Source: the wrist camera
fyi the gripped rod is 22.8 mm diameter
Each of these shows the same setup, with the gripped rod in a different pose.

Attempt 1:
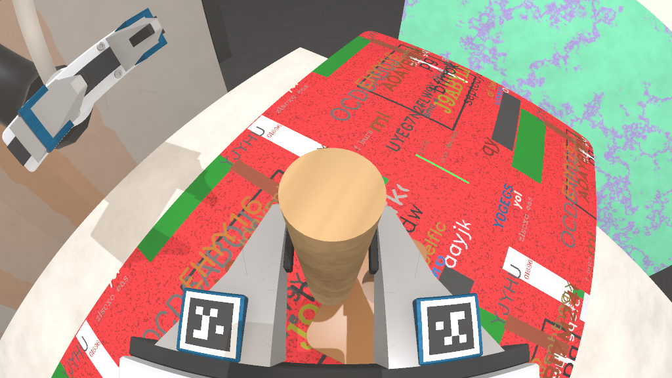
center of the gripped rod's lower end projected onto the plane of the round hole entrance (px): [330, 285]
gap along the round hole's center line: 2.7 mm

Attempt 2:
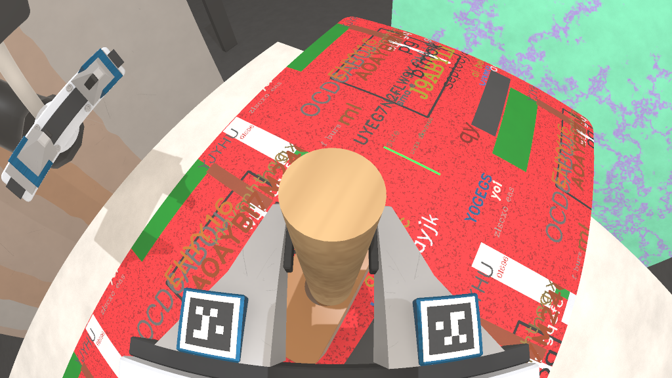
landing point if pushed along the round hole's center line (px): [332, 287]
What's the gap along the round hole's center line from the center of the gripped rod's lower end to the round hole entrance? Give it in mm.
Hard to tell from nearly end-on: probably 0 to 17 mm. A look from the side would help.

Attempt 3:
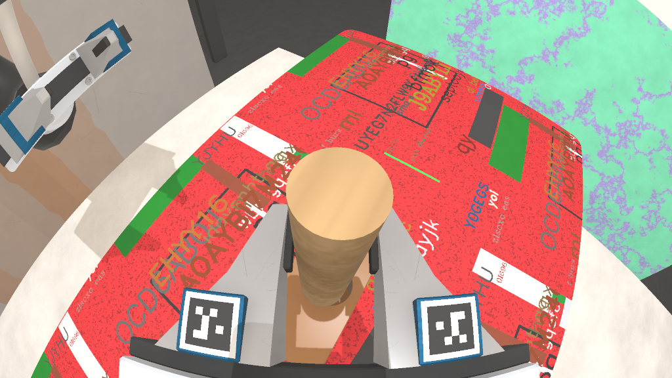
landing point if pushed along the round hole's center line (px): [323, 286]
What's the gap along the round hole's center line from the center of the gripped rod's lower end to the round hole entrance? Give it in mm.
Hard to tell from nearly end-on: probably 0 to 8 mm. A look from the side would help.

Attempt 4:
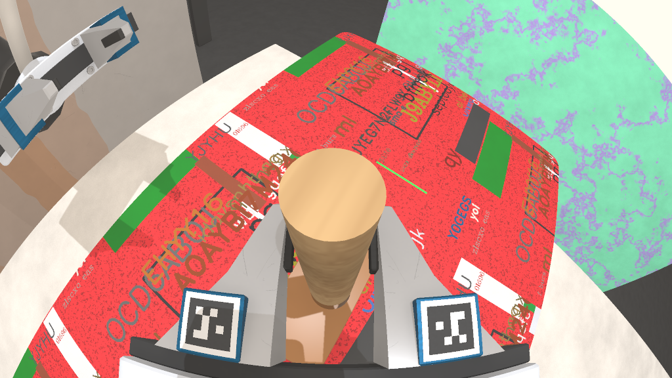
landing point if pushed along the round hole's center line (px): [327, 288]
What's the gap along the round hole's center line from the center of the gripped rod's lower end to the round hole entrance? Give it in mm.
Hard to tell from nearly end-on: probably 2 to 19 mm. A look from the side would help.

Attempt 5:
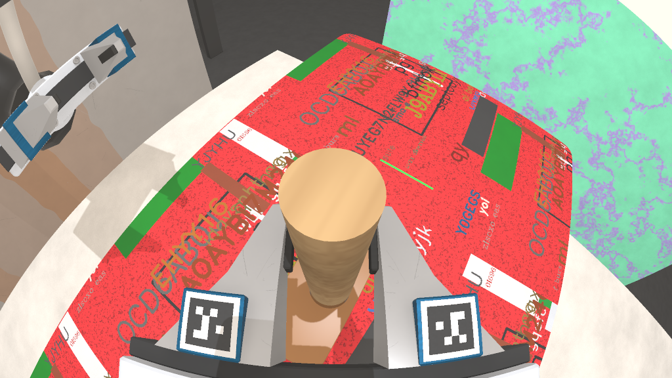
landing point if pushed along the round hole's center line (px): [329, 288]
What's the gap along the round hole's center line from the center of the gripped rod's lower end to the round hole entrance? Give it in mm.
Hard to tell from nearly end-on: probably 0 to 17 mm. A look from the side would help.

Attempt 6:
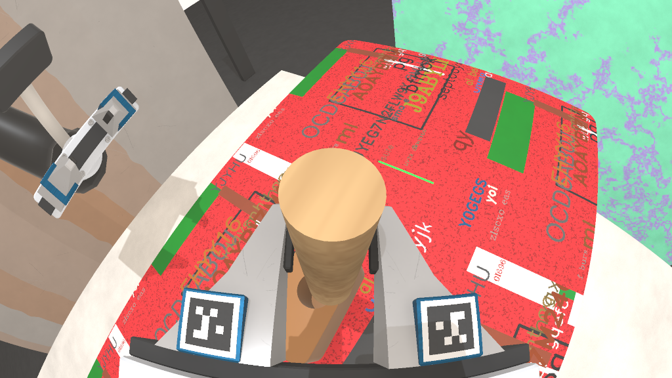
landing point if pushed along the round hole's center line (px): [338, 292]
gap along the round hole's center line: 23.0 mm

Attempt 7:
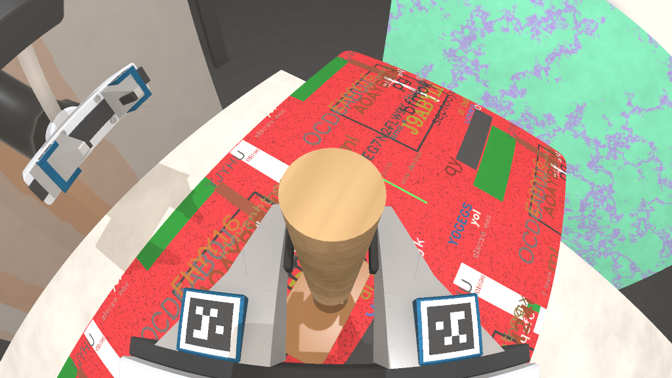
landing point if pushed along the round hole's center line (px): [330, 296]
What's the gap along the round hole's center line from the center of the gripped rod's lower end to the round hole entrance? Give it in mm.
Hard to tell from nearly end-on: probably 25 to 45 mm. A look from the side would help.

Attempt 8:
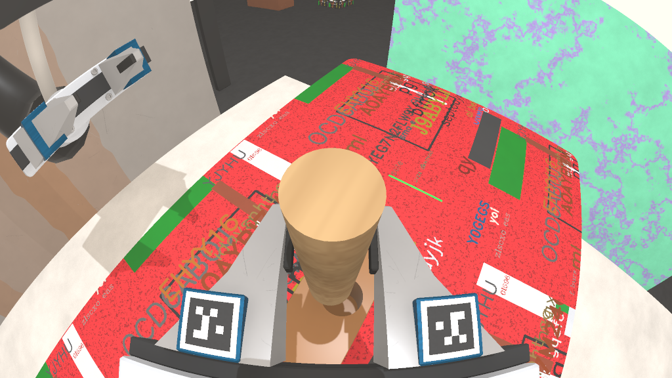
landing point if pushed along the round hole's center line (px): [330, 289]
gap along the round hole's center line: 10.2 mm
